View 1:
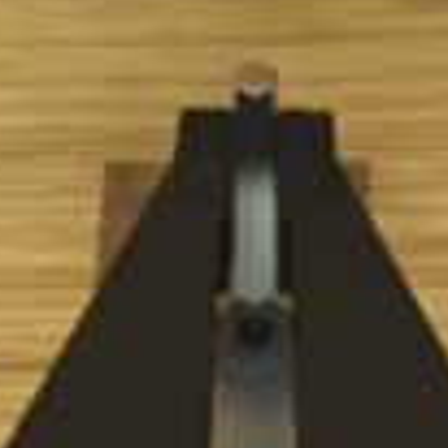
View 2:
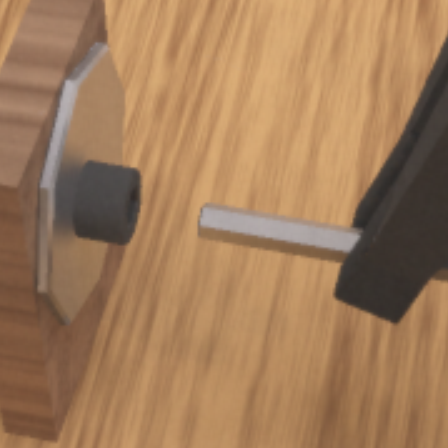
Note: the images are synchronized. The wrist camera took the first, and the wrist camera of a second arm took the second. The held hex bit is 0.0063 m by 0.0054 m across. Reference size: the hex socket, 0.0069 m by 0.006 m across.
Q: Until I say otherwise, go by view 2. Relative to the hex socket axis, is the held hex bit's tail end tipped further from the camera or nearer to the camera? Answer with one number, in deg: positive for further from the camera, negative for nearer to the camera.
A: 0
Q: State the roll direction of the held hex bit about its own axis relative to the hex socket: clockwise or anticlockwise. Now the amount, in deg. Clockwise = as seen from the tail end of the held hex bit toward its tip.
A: Hard to tell from this view: somewhere between 14° clockwise and 14° anticlockwise. A closer look or another angle would help.
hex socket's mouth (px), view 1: x=254, y=329
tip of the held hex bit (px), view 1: x=254, y=287
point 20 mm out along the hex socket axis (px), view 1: x=255, y=258
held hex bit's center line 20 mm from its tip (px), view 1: x=255, y=210
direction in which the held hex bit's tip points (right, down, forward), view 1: [-0.02, 0.67, 0.75]
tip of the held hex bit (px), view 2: x=201, y=219
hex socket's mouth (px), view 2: x=132, y=207
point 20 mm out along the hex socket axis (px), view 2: x=247, y=227
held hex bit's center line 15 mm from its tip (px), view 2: x=287, y=235
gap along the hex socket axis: 12 mm
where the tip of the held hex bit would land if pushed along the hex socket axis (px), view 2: x=132, y=207
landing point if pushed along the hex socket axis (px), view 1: x=254, y=329
